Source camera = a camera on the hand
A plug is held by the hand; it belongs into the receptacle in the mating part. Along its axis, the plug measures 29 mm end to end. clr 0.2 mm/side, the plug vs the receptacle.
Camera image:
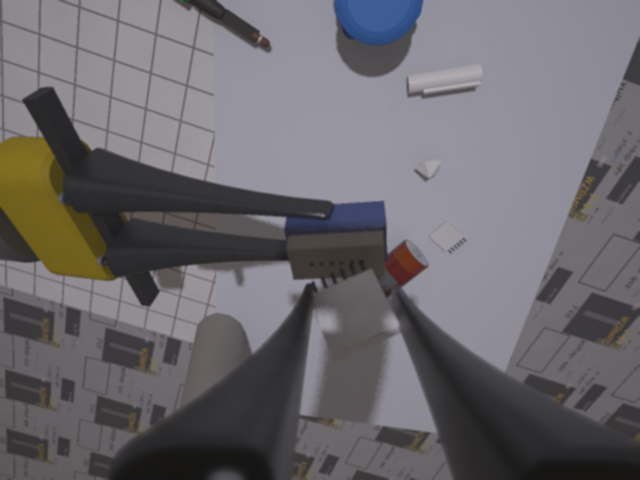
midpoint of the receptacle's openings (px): (336,263)
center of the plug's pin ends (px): (336,271)
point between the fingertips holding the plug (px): (352,296)
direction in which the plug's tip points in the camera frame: [-0.28, -0.67, 0.68]
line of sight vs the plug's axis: 51°
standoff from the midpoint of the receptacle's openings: 4 mm
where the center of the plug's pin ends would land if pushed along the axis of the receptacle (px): (336,263)
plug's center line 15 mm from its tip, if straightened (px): (335,306)

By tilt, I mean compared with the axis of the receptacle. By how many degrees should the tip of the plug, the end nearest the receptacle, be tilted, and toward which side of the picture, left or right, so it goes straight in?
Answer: 19° to the right

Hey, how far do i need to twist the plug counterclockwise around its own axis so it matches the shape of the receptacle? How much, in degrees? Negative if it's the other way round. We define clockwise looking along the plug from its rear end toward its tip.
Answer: -12

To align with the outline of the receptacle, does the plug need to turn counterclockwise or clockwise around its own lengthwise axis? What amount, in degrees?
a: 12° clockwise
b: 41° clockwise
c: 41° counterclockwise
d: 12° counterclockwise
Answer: a

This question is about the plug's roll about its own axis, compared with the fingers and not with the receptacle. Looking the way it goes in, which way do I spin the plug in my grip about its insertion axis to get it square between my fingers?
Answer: Clockwise

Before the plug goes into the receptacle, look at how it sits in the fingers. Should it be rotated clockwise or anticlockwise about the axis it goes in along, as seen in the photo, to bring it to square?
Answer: It should be rotated clockwise.

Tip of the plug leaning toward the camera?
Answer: Yes
